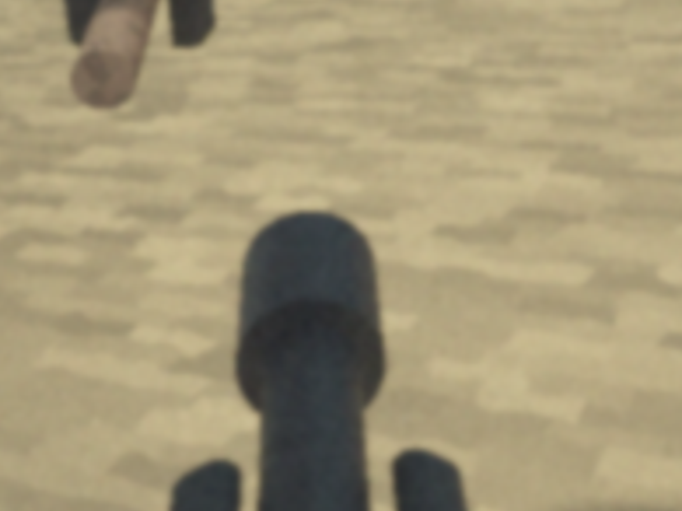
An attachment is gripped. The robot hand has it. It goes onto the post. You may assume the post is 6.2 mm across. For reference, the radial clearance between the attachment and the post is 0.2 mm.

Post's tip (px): (103, 80)
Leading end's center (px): (308, 269)
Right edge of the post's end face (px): (136, 84)
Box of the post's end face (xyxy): [69, 49, 136, 110]
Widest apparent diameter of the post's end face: 67 px
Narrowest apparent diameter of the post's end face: 60 px
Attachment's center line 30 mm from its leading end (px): (313, 476)
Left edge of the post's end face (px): (70, 76)
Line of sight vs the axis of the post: 24°
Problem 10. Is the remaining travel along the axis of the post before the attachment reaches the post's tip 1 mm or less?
Yes
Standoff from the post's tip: 0.1 mm
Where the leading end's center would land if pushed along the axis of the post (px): (308, 268)
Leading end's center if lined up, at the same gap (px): (103, 81)
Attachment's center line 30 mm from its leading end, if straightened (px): (313, 476)
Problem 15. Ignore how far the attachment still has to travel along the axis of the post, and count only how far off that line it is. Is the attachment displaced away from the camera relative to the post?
Yes
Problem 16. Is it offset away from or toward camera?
Away
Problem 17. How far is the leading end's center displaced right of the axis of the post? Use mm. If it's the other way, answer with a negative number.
+21.8
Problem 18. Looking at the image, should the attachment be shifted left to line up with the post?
Yes
